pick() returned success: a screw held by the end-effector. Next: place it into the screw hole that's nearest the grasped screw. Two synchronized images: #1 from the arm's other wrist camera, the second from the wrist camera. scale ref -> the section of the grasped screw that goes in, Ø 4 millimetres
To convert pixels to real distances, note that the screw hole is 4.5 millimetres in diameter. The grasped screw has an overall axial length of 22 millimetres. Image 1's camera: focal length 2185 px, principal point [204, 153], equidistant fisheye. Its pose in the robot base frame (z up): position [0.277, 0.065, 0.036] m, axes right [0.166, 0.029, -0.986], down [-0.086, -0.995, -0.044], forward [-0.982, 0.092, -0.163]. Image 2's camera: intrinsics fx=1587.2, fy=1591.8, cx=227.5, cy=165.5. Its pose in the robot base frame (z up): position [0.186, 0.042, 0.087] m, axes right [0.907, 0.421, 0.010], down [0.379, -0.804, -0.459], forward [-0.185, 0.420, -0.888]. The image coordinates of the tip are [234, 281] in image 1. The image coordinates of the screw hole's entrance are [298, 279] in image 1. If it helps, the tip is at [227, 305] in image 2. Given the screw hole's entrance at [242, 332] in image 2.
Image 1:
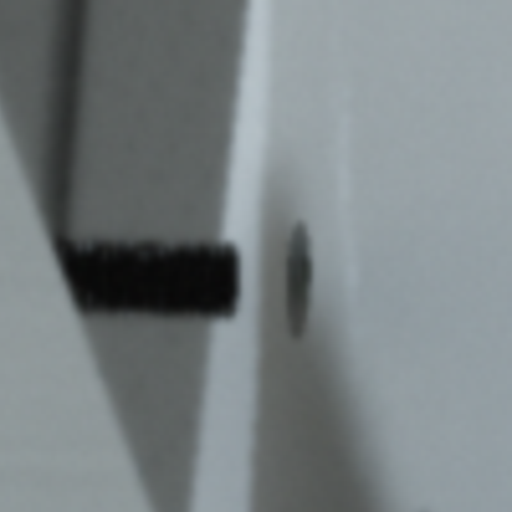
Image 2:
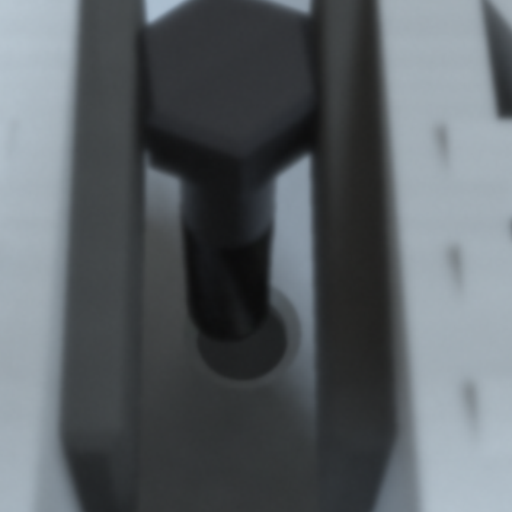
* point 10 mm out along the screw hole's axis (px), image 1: [90, 272]
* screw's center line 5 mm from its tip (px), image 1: [130, 278]
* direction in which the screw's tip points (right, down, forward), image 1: [0.99, 0.04, 0.15]
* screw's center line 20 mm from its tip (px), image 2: [227, 92]
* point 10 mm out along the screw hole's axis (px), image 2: [246, 247]
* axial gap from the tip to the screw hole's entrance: 3 mm
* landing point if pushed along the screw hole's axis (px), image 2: [227, 328]
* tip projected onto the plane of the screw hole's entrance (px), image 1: [295, 283]

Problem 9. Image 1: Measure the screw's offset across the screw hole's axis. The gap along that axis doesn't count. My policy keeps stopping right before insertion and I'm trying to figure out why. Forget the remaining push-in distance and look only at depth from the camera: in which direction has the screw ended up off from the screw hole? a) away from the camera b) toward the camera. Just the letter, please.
a

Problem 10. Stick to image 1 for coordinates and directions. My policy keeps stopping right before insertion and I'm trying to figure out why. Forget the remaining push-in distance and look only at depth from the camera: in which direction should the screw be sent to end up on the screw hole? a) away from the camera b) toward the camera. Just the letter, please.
b

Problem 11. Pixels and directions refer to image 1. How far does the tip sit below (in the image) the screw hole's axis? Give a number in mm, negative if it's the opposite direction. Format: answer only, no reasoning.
0
